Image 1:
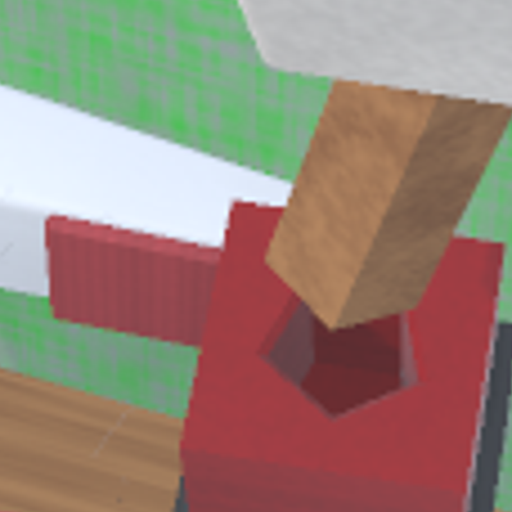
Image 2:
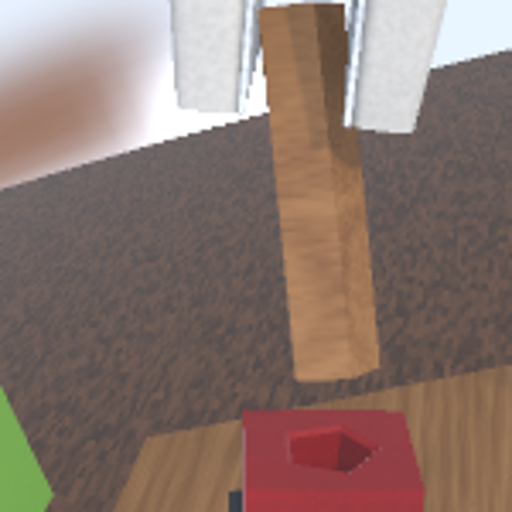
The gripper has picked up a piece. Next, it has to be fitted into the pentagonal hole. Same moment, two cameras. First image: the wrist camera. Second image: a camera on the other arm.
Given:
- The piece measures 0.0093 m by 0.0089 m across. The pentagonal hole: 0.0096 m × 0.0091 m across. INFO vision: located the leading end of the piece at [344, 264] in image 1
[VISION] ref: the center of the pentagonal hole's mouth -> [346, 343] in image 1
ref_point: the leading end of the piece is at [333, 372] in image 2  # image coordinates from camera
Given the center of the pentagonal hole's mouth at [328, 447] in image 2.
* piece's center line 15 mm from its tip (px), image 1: [416, 101]
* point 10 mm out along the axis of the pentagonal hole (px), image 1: [345, 254]
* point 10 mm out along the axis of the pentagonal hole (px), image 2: [332, 362]
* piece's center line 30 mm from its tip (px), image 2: [304, 82]
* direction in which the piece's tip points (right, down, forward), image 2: [0.11, 0.98, 0.19]
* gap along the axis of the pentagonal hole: 9 mm
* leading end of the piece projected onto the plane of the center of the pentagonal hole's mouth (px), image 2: [329, 448]
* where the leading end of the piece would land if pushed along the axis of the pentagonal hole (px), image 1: [345, 343]
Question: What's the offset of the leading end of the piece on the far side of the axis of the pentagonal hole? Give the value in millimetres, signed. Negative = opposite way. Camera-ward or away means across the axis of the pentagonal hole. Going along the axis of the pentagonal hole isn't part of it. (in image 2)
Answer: 0
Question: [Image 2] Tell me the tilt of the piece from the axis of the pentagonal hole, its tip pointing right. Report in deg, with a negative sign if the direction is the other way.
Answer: 8
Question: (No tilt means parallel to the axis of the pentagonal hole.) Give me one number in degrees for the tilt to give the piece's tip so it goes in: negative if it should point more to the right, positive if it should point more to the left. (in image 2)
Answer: +8°
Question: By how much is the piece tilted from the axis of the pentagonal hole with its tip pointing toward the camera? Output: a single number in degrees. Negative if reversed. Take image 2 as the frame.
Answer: 14
